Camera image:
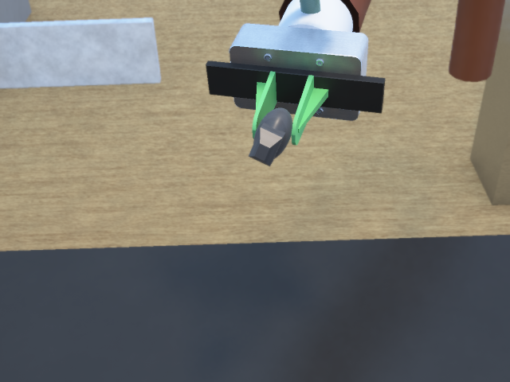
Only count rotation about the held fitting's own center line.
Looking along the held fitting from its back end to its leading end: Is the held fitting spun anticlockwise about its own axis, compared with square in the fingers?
yes
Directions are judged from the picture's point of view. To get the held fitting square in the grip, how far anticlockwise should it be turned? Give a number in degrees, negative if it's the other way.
20
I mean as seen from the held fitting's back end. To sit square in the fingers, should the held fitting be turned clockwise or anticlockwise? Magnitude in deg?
clockwise, 20°
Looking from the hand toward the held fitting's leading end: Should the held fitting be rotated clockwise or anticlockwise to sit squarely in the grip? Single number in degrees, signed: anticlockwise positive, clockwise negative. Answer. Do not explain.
-20
